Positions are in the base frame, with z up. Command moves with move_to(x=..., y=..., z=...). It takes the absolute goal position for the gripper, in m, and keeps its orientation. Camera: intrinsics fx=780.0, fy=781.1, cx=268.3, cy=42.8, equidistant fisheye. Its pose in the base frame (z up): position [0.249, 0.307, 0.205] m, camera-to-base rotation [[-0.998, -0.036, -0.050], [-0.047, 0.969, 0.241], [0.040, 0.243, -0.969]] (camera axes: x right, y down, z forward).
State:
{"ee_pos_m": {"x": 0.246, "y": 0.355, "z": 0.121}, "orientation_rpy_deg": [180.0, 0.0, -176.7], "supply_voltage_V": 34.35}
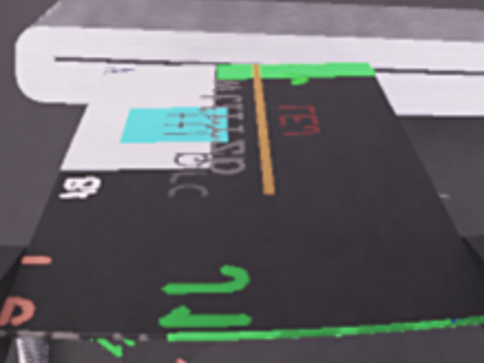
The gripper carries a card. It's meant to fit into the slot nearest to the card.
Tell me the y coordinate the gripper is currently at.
0.355 m

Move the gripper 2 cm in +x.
move_to(x=0.266, y=0.355, z=0.121)
